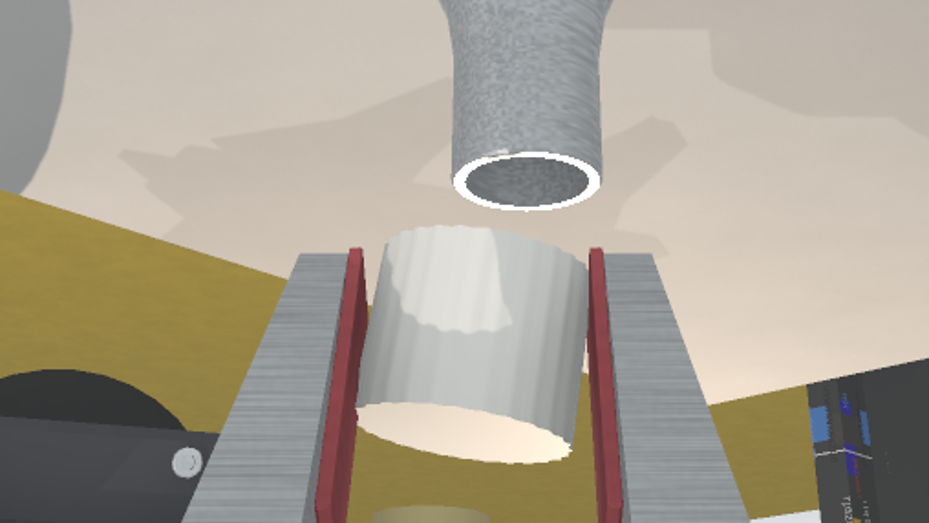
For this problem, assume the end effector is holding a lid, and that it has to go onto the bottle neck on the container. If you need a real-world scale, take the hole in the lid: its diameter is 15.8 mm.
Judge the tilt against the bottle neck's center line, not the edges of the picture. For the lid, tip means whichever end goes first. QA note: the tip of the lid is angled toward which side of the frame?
Right
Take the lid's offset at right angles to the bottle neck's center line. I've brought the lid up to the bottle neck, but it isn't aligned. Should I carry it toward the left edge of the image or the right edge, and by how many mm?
The right edge, 3.6 mm
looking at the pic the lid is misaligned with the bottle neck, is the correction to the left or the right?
to the right
